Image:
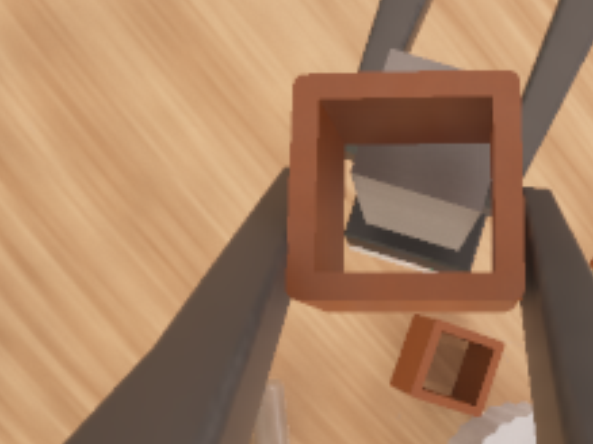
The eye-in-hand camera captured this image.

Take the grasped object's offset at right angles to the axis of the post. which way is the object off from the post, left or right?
left
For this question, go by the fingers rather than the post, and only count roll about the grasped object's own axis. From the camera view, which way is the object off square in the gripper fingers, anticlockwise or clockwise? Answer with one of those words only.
anticlockwise
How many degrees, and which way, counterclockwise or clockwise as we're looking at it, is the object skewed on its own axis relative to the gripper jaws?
5 degrees counterclockwise
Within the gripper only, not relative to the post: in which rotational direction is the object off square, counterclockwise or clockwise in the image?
Counterclockwise
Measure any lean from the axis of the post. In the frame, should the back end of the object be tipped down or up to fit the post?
down
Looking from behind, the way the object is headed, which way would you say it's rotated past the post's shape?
Counterclockwise.
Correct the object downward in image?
No
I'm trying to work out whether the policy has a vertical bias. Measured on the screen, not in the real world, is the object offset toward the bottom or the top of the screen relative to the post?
Bottom
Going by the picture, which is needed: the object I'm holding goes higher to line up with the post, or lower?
higher
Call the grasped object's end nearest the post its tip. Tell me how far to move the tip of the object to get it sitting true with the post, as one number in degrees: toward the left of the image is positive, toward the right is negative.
5°
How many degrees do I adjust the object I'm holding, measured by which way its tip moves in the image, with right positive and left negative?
-5°
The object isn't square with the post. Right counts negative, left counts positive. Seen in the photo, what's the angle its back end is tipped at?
5°
